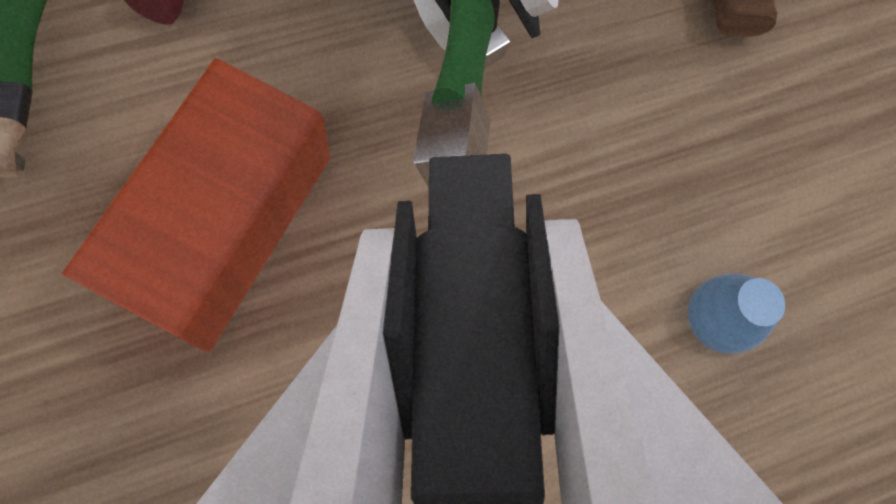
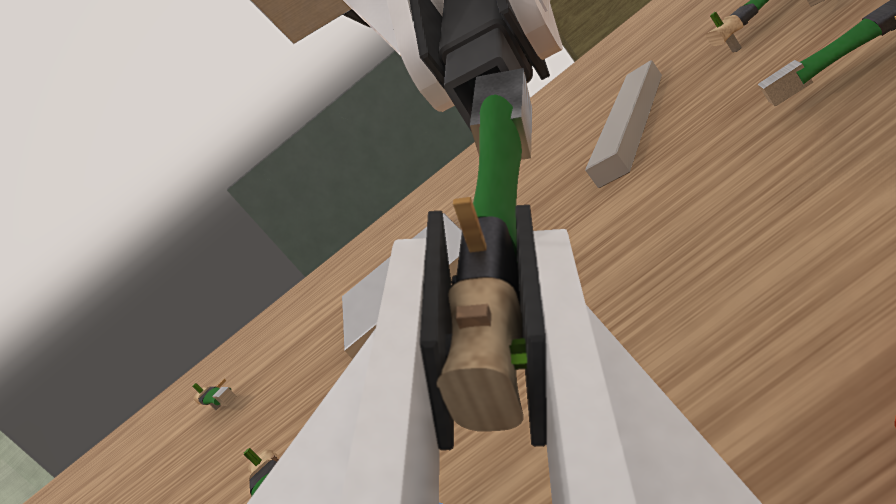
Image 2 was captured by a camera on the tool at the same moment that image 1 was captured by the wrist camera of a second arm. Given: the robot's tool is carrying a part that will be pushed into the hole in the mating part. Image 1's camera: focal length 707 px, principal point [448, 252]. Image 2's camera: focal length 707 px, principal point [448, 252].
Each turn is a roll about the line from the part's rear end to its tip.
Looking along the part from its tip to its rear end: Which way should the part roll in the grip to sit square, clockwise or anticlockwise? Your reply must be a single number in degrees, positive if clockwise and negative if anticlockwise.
-10

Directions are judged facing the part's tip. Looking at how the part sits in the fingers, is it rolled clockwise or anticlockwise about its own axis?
Clockwise

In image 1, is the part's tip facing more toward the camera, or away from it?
Toward
